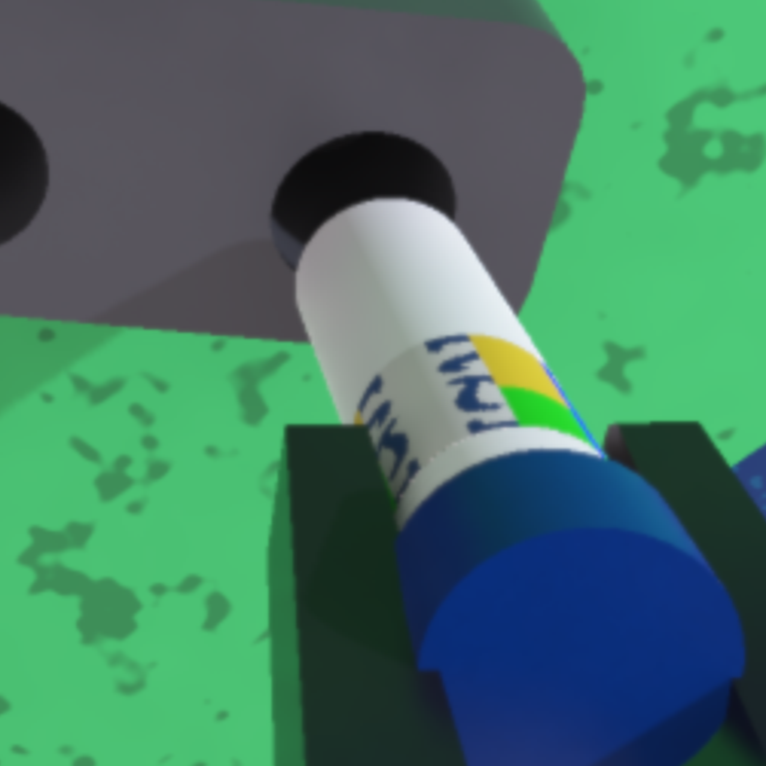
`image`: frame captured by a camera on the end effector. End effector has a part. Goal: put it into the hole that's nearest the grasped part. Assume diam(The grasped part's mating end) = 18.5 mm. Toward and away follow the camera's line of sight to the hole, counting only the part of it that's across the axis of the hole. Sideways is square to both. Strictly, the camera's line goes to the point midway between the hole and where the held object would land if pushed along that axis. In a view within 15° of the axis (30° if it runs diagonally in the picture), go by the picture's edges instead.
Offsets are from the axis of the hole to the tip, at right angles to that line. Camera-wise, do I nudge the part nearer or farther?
nearer

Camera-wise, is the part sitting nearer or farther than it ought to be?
farther

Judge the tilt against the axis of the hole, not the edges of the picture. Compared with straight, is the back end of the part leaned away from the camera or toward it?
Toward the camera

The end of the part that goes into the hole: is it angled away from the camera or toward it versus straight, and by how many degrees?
Away from the camera, 10°
